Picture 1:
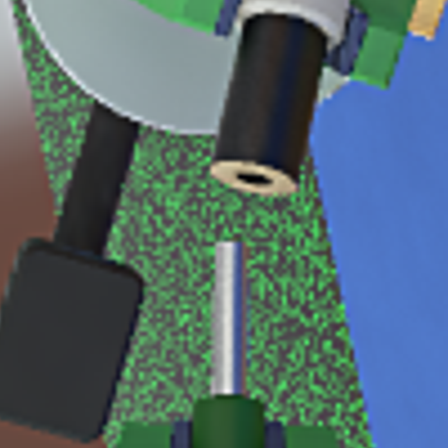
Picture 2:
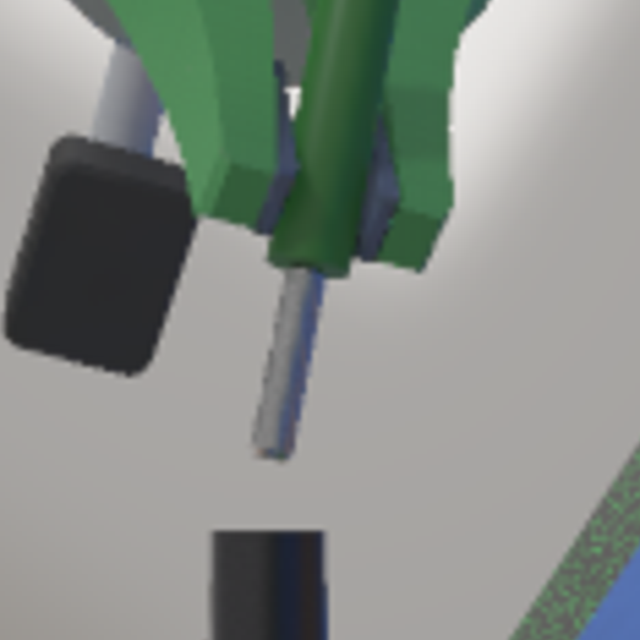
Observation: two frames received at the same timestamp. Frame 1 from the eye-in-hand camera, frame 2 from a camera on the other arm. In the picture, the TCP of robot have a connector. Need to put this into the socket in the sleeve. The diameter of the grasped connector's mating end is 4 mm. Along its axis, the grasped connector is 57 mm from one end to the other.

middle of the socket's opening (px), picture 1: (253, 178)
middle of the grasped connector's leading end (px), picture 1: (232, 240)
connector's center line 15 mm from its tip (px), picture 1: (229, 374)
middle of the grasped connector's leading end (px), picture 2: (270, 458)
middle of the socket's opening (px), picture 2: (268, 531)
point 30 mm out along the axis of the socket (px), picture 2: (268, 214)
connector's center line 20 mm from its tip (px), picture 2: (311, 247)
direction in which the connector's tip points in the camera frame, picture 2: [-0.20, 0.93, -0.32]
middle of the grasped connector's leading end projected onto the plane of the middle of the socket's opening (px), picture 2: (270, 530)
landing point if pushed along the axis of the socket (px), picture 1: (243, 189)

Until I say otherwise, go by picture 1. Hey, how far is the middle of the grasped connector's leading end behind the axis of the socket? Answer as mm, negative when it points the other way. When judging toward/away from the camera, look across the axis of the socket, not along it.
4.8

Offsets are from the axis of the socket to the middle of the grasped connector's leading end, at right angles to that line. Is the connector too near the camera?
No

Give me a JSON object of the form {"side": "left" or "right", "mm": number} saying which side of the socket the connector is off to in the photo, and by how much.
{"side": "left", "mm": 0.8}

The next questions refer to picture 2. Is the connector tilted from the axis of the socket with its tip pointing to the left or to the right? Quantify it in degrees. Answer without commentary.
11.3 degrees left

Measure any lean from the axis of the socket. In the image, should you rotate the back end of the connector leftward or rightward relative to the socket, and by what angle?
Leftward, 11.3°
